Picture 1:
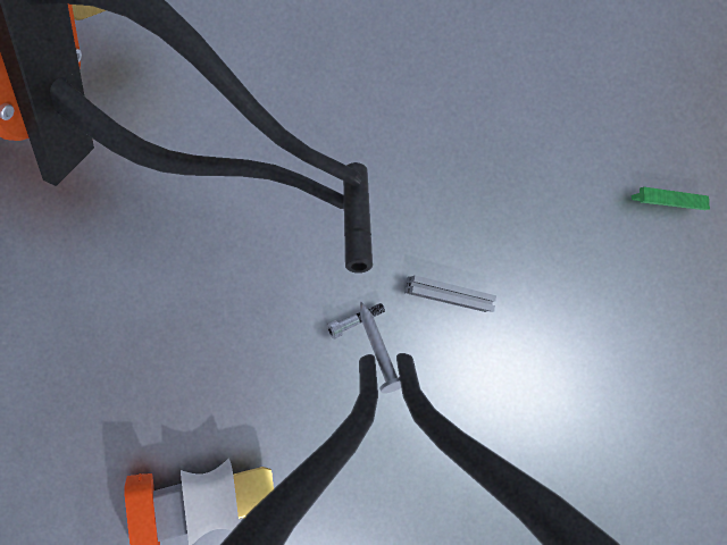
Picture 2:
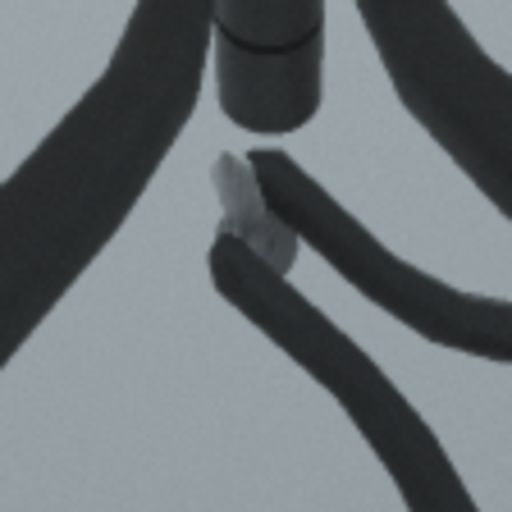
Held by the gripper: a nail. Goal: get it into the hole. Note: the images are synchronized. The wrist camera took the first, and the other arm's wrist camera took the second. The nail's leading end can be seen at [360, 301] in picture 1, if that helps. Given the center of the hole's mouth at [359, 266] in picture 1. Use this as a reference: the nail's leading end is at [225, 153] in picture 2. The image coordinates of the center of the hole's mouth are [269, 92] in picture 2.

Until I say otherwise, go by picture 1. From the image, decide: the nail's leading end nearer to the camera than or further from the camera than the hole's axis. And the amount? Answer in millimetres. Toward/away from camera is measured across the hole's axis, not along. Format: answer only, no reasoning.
further, 3.7 mm

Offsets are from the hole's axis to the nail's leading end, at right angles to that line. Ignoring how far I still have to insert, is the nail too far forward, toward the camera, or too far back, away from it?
It's too far back.

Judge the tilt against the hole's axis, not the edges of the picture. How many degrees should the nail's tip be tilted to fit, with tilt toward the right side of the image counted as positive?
17°

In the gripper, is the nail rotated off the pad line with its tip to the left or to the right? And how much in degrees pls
left, 17°
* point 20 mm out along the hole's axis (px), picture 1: [361, 330]
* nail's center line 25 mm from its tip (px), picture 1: [392, 382]
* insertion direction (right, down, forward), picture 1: [-0.04, -0.86, 0.51]
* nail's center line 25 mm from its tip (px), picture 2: [255, 241]
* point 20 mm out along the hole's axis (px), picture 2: [270, 240]
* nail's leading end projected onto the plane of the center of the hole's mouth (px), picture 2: [223, 79]
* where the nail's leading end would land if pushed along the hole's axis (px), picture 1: [359, 273]
